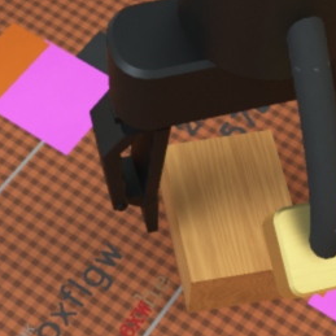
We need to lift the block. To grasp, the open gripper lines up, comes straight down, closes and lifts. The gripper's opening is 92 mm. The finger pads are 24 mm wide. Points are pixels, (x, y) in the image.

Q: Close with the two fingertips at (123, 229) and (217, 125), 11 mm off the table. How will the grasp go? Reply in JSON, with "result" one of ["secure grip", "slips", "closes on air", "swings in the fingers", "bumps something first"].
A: {"result": "slips"}
